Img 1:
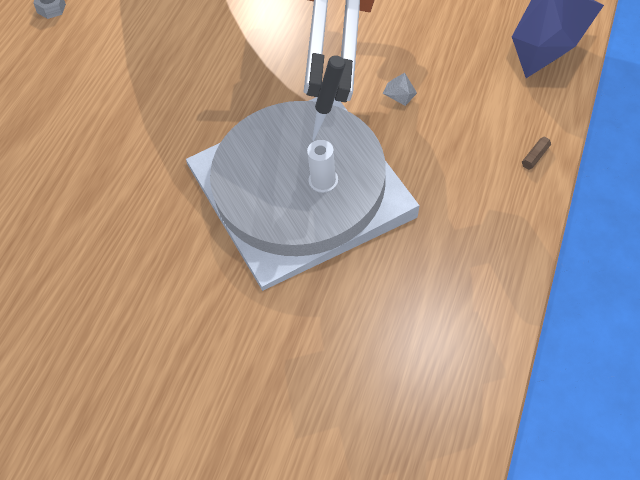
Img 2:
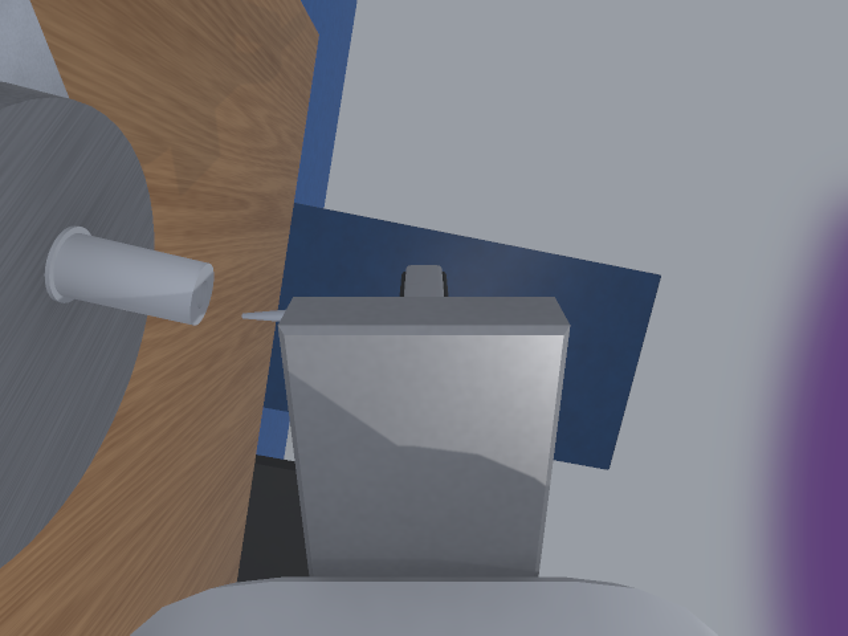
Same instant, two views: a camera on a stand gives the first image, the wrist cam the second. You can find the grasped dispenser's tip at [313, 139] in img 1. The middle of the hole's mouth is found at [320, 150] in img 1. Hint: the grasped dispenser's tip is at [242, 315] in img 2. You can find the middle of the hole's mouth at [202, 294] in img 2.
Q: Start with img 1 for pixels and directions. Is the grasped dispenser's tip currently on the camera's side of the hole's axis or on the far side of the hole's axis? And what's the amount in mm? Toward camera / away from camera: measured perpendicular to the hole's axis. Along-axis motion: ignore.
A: Far side, 0.5 mm
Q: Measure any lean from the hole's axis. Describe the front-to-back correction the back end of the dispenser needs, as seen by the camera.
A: Leaning away from the camera
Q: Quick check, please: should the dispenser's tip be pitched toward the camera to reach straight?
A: Yes
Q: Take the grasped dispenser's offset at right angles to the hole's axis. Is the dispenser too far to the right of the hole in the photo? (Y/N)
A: N
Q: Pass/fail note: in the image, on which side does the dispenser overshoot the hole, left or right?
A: Left
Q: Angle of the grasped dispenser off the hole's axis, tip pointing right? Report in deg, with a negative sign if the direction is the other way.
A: -14.2
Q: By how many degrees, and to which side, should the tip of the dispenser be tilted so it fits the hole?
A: 14.2° to the right
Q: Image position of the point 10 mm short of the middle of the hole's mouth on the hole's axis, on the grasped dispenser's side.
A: [319, 142]
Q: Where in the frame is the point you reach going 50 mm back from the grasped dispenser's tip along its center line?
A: [325, 98]
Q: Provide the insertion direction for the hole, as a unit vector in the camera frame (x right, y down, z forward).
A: [0.07, 0.51, 0.86]
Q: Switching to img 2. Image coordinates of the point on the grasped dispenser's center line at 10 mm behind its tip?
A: [273, 315]
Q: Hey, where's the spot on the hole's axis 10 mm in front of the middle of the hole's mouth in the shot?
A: [234, 301]
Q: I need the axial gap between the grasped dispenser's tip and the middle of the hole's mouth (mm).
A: 13.2 mm
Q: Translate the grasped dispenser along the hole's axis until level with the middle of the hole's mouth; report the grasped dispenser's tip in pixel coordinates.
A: [201, 306]
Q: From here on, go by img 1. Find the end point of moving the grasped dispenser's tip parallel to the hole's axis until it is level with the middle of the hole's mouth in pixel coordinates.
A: [314, 150]
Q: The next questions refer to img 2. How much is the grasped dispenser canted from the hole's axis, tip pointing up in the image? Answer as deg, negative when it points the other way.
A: -12.8
